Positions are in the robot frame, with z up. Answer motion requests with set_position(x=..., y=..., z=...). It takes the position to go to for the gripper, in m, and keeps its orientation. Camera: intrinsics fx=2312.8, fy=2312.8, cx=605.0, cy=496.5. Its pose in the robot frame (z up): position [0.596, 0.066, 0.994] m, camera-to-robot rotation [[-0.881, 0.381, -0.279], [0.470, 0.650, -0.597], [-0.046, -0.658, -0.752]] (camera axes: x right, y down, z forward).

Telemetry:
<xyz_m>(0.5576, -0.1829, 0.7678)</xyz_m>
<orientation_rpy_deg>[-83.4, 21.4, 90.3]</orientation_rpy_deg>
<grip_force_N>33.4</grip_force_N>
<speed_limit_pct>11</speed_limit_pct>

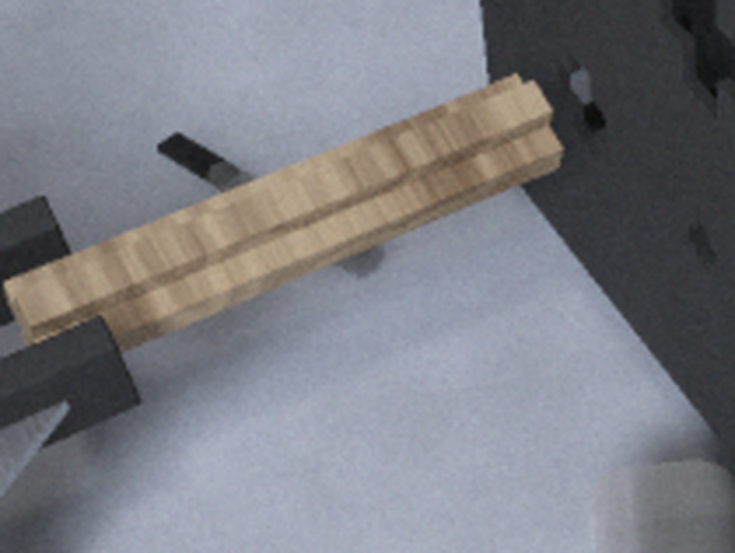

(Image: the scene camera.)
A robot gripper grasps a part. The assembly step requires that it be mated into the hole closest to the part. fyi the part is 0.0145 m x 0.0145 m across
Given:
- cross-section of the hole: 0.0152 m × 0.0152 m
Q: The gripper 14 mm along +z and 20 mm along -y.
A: set_position(x=0.5576, y=-0.2029, z=0.7818)
